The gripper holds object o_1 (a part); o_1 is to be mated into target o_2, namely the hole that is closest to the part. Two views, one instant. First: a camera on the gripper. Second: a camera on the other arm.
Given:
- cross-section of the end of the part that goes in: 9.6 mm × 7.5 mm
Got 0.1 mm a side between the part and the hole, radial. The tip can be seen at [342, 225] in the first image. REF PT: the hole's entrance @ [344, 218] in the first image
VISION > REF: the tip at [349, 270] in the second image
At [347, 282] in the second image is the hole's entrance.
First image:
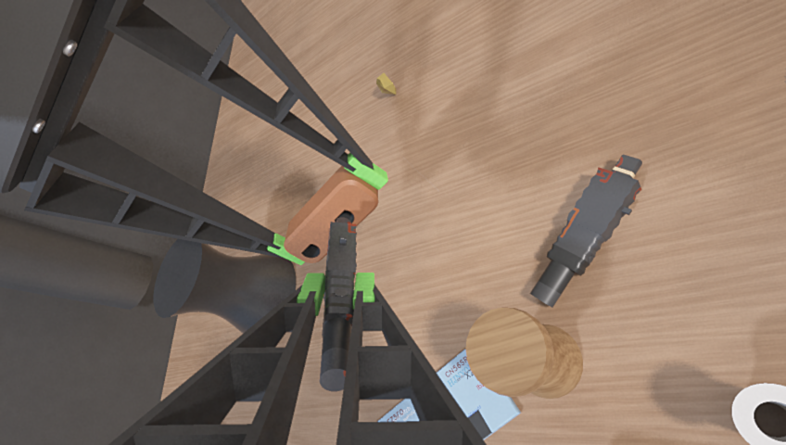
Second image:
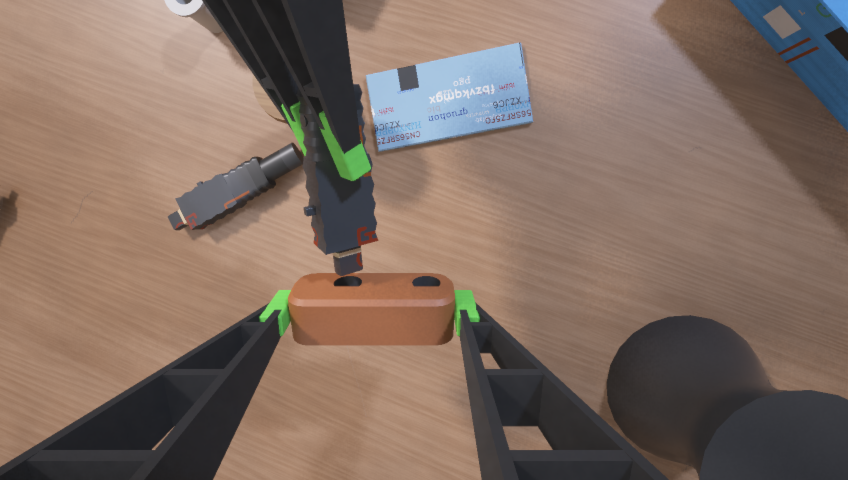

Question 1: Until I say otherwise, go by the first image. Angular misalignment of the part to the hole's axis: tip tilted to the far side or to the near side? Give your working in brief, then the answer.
If it were straight, the part would be seen about 39° from end-on
It's seen about 37° from end-on
Its rear end leans 39 - 37 = 2° to the near side, so its tip points to the far side
=> Far side
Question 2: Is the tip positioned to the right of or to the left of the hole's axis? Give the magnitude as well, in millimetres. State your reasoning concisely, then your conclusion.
Tip at [342, 225], hole at [344, 218]
Gap along the axis ≈ 5.0 mm
Pushed straight in, it lands at [342, 218]
Its miss has a component of 1.6 px left
Scale that way ≈ 2.14 px/mm
Offset = 1.6 / 2.14 = 0.7 mm
=> Left, 0.7 mm
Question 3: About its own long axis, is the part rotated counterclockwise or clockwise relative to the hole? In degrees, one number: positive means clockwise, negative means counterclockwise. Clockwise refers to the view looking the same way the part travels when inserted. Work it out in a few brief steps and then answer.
Across its tip, its midline runs from [334, 224] to [349, 226]
Matched to the hole, that would run from [335, 221] to [348, 229]
So it's rolled about 32° counterclockwise
=> -32
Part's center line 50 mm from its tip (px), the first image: [338, 308]
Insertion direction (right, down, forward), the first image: [-0.04, -0.62, 0.78]
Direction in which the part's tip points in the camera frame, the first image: [-0.06, -0.60, 0.80]
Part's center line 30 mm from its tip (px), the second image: [339, 185]
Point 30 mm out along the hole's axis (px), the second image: [342, 199]
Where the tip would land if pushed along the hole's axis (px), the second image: [349, 283]
